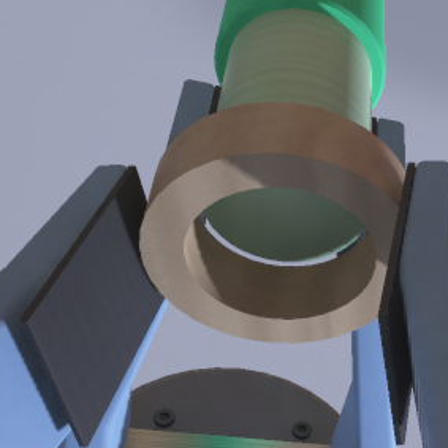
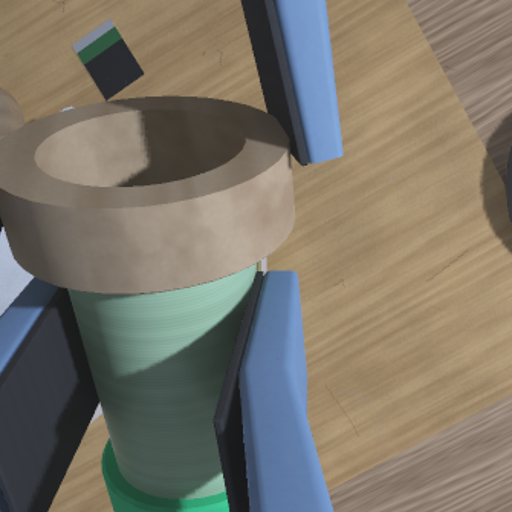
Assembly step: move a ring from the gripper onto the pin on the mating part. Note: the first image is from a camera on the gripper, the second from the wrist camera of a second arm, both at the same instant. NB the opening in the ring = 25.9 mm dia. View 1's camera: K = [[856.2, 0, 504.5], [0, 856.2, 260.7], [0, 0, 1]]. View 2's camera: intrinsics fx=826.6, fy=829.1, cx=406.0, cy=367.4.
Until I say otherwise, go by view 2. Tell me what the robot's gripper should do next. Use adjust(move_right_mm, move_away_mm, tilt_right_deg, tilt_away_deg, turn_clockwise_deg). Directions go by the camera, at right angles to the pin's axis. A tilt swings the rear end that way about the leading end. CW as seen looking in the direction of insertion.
adjust(-0.5, -1.7, 0, 0, 0)
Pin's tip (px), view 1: (287, 203)
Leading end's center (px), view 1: (287, 205)
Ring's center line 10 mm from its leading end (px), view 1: (282, 253)
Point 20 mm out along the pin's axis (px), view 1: (276, 302)
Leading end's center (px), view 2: (157, 223)
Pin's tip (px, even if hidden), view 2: (158, 245)
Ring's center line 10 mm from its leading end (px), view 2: (144, 152)
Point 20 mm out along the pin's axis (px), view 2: (128, 96)
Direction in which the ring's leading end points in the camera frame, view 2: [-0.01, 0.80, 0.59]
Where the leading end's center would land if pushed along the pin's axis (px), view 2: (160, 238)
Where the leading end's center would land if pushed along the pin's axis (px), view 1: (288, 195)
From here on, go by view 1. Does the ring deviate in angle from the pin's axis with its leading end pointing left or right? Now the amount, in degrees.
0°
